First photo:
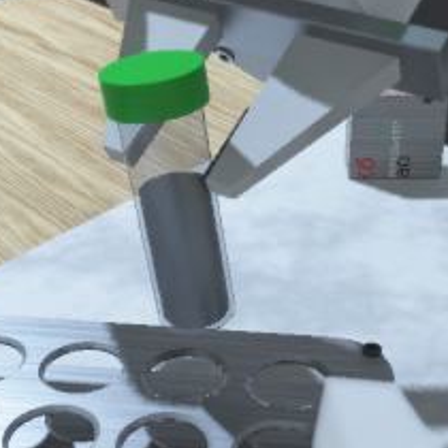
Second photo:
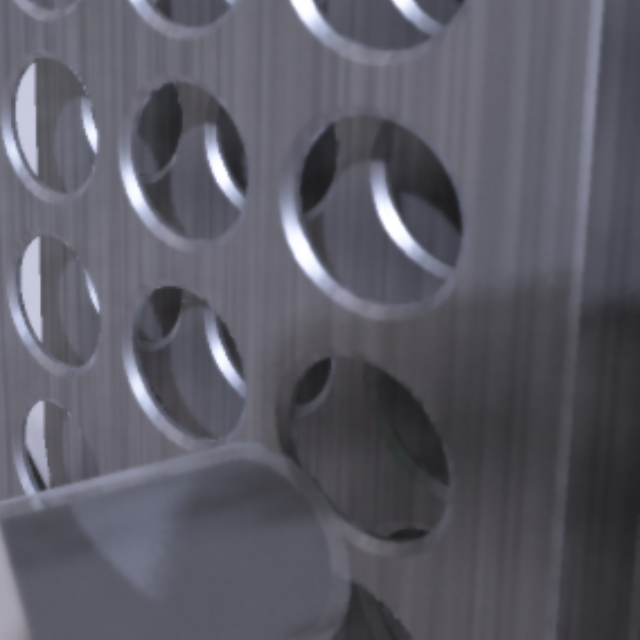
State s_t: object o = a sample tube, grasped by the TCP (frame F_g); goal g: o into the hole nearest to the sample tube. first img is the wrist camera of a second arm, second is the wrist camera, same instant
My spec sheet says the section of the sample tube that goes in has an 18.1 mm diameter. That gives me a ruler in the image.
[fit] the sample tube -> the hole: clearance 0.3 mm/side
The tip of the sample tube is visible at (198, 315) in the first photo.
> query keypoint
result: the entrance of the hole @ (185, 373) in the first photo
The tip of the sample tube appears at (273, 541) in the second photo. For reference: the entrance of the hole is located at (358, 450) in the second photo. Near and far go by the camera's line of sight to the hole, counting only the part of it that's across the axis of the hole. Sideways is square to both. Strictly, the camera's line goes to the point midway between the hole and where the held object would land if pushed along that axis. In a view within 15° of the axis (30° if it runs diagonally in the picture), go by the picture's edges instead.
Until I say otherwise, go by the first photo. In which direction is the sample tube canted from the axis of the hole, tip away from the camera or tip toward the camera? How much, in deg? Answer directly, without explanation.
Toward, 2°
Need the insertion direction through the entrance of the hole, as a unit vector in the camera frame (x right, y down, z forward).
[-0.01, 0.87, 0.49]
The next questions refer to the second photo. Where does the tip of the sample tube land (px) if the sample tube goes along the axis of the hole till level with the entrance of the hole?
(378, 489)
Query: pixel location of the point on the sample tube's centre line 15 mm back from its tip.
(152, 580)
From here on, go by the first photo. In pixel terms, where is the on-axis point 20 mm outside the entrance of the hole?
(182, 302)
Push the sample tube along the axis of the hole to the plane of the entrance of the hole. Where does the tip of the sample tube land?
(199, 368)
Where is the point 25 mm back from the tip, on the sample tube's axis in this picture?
(179, 219)
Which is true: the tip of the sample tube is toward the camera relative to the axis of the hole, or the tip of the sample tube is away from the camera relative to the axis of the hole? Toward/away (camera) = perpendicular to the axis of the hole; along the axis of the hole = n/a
Away
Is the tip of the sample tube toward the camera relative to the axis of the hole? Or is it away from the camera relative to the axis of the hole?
Away
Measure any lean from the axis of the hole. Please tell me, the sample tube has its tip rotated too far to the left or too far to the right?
Too far to the right.
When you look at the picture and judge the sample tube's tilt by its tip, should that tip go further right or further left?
The tip should go further left.
